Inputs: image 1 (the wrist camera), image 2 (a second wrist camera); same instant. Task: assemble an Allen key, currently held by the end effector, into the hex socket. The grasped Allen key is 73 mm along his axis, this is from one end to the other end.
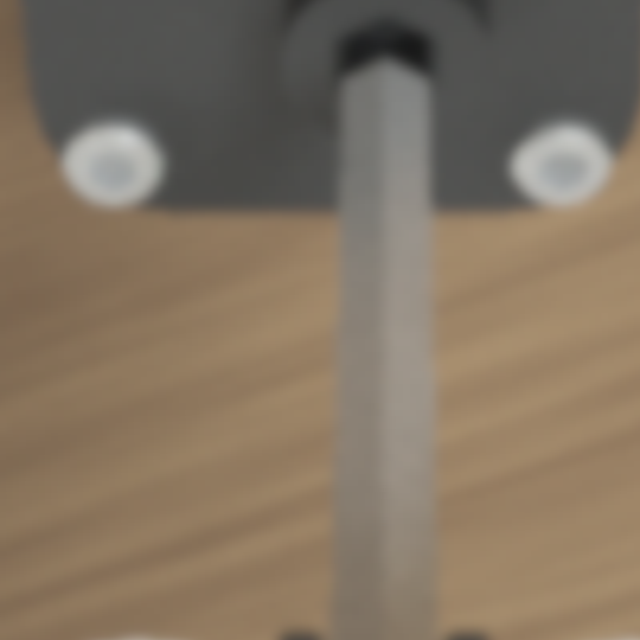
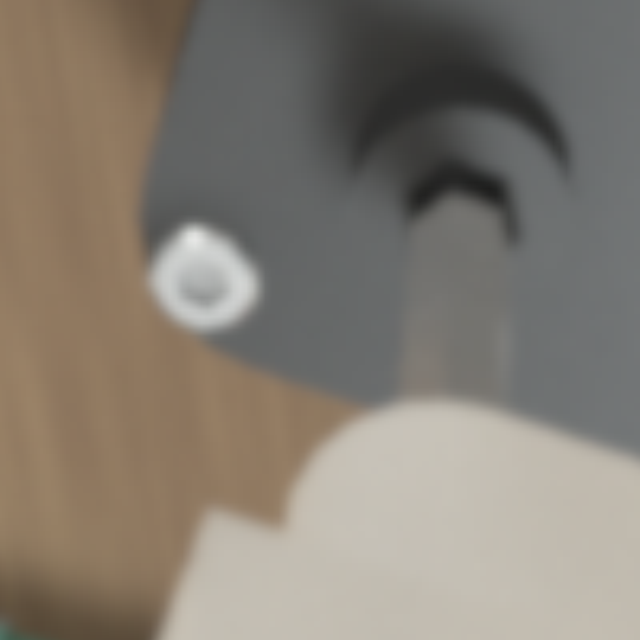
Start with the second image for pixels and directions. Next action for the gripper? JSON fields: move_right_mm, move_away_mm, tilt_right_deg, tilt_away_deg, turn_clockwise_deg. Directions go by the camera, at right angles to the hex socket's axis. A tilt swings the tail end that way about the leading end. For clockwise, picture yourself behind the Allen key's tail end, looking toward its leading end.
{"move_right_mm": 0.0, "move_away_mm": 0.1, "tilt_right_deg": 0, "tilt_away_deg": 0, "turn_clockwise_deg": 0}
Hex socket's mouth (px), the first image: (386, 64)
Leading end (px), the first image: (385, 96)
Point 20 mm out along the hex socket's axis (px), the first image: (387, 266)
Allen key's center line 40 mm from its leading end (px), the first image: (384, 561)
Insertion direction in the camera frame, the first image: [0.00, -0.58, 0.81]
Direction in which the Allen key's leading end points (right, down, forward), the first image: [0.00, -0.58, 0.81]
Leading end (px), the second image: (460, 239)
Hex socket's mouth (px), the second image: (460, 217)
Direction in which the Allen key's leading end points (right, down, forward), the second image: [0.00, -0.58, 0.82]
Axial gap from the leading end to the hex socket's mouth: 3.4 mm
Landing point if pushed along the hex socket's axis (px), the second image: (461, 216)
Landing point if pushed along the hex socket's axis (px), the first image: (385, 64)
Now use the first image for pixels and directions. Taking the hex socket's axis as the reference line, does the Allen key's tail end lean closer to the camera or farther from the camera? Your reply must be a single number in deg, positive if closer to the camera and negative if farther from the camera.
0
